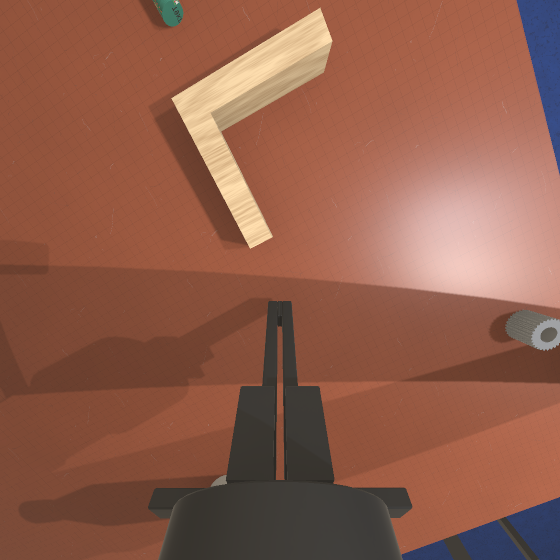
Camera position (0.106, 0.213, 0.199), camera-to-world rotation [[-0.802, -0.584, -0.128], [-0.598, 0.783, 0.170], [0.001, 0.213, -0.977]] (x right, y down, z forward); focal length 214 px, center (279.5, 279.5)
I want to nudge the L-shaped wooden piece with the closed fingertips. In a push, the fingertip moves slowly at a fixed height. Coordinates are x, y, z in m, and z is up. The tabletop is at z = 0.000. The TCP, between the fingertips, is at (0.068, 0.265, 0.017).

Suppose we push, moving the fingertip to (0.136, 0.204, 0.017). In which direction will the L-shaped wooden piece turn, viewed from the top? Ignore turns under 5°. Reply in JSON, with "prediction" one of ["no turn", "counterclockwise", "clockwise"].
{"prediction": "no turn"}

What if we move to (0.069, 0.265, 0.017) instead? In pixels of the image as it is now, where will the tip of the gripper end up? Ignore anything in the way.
(278, 305)
